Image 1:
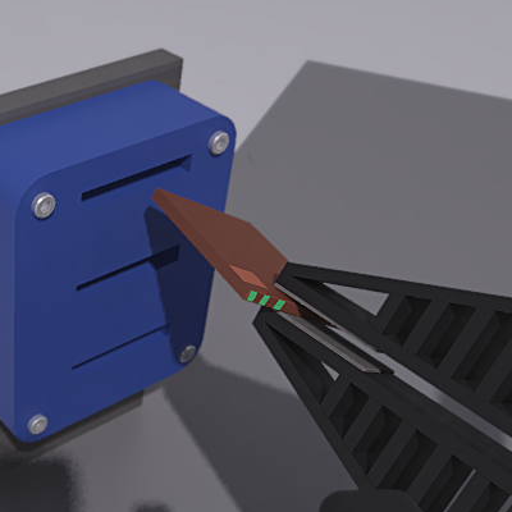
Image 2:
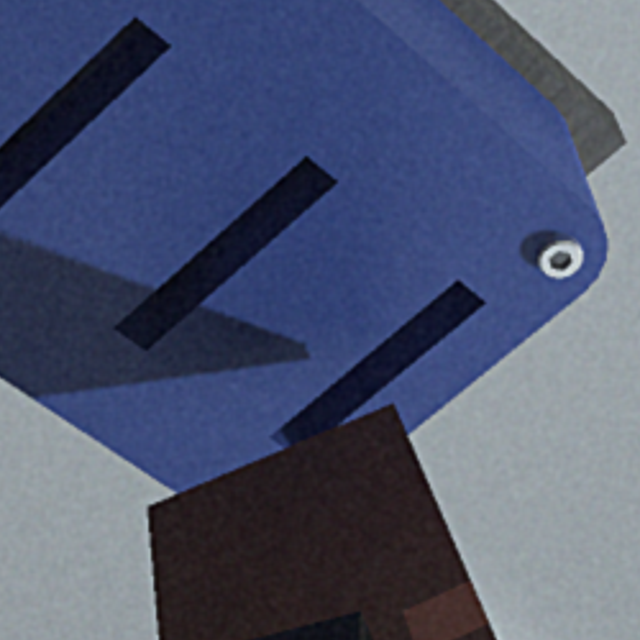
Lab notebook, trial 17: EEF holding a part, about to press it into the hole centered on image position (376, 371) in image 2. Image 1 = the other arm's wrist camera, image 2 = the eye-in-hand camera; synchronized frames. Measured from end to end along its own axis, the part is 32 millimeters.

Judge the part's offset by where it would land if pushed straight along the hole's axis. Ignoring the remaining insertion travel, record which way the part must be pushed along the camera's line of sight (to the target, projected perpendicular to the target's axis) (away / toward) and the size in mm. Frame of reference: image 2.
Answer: Toward, 3 mm
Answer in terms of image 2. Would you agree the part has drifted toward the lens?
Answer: No
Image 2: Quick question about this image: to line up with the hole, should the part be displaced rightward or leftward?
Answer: It should be displaced rightward.
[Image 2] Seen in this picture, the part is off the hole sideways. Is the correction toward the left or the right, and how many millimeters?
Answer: Toward the right, 10 mm
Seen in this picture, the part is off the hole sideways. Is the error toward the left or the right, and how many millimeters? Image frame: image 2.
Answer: Toward the left, 10 mm
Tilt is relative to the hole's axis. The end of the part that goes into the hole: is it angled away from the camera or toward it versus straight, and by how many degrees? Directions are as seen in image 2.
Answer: Away from the camera, 11°
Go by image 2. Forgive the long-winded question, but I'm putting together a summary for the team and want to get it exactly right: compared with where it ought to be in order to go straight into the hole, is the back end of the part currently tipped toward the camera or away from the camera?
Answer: Toward
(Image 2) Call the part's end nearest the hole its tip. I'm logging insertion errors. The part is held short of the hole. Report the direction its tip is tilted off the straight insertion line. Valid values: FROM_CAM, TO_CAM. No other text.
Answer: FROM_CAM
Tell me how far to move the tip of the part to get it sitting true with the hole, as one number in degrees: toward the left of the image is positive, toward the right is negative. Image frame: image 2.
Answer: -10°
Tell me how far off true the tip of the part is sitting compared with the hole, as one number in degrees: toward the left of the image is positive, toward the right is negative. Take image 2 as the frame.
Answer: 10°
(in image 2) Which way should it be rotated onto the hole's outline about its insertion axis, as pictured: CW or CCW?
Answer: CCW
